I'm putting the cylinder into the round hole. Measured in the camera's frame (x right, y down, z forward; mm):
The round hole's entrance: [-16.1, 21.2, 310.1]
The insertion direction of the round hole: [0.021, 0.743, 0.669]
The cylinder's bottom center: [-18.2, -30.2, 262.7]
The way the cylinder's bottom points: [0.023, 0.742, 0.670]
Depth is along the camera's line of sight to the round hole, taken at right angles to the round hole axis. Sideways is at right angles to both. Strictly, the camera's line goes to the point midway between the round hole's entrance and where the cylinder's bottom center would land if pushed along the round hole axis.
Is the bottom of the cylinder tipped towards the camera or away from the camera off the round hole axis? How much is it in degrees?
0 deg
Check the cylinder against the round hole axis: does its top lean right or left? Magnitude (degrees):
0 deg
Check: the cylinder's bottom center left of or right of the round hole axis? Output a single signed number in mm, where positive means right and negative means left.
-1
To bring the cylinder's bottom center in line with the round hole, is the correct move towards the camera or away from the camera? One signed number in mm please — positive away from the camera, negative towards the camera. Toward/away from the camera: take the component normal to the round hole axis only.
1
